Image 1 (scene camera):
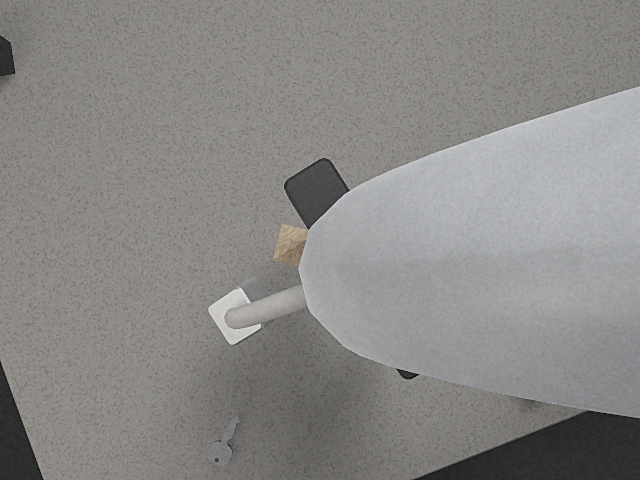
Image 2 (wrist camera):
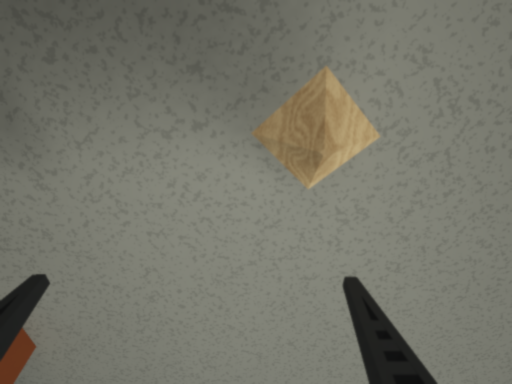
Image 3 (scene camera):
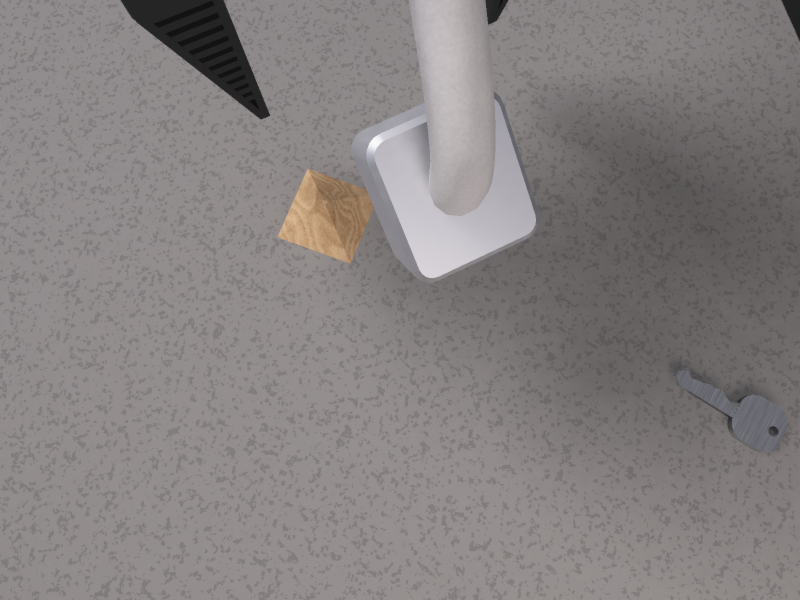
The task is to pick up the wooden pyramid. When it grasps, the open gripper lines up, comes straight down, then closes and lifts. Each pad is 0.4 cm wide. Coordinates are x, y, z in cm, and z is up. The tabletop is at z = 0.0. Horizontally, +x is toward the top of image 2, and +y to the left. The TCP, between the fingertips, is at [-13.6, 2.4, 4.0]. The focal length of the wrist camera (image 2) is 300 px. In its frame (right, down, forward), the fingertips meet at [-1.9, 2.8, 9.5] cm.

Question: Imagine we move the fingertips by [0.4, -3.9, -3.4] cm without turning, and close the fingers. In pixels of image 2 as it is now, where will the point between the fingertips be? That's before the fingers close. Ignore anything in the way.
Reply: [305, 204]

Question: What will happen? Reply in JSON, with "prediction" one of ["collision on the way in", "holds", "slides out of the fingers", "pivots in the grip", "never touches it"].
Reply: {"prediction": "never touches it"}

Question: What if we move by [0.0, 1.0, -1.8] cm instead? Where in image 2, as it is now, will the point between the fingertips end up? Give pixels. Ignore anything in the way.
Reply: [178, 241]

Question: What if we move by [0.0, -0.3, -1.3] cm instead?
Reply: [210, 249]

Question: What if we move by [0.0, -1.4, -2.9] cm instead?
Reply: [242, 221]
